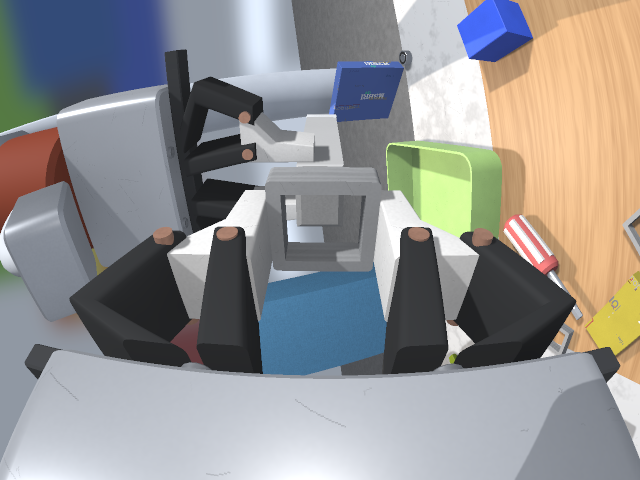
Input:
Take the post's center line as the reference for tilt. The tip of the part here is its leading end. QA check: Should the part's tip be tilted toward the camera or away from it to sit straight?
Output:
The tip should be tilted 3° away from the camera.
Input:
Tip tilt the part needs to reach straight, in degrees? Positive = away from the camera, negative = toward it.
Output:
+3°
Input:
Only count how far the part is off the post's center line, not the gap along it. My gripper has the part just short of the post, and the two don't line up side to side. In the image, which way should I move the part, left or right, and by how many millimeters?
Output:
Left, 1.2 mm
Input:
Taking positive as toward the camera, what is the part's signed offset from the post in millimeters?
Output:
+9.0 mm
